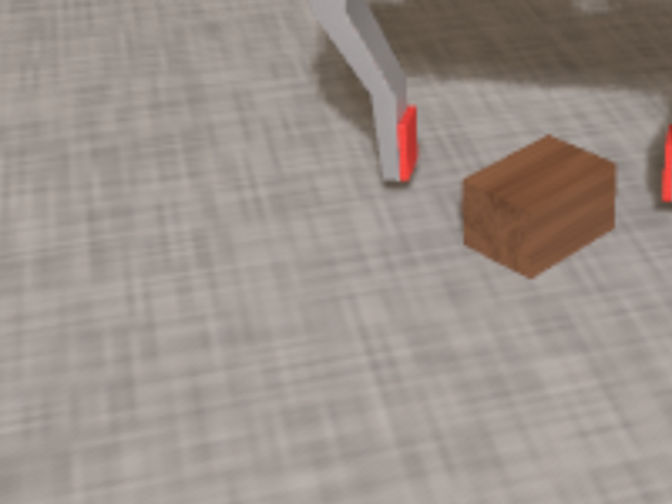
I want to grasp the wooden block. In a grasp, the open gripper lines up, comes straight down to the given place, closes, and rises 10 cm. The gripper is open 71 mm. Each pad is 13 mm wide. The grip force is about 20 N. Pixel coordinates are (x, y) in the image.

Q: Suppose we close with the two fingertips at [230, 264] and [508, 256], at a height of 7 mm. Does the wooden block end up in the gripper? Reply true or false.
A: false
